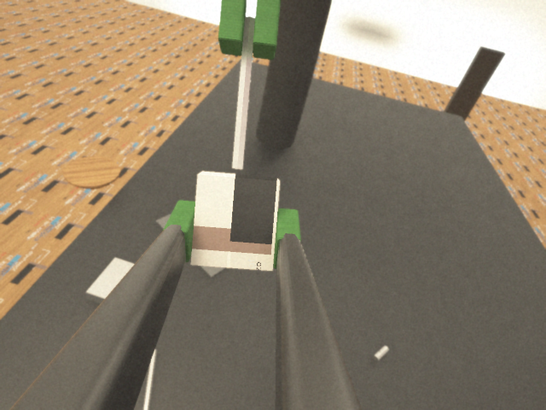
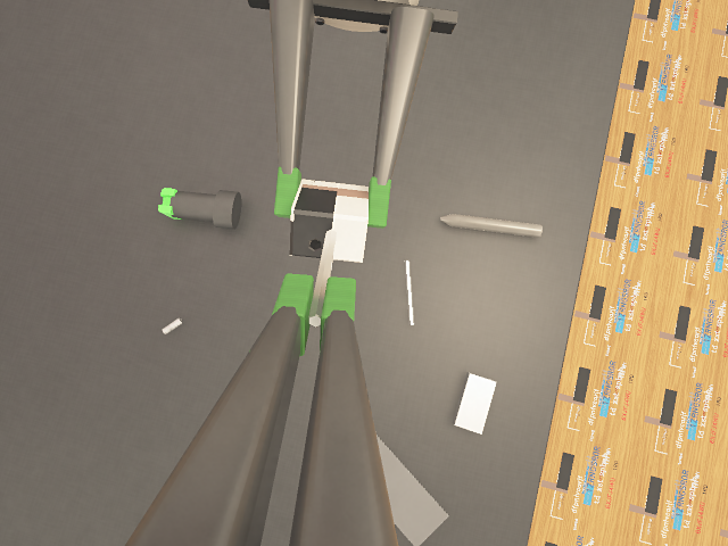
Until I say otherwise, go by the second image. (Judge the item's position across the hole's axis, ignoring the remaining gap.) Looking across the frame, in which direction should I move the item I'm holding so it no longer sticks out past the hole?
To the left.
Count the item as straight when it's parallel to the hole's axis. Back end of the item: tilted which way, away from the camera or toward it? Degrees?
Toward the camera, 2°
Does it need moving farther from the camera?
Yes.
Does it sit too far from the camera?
No.
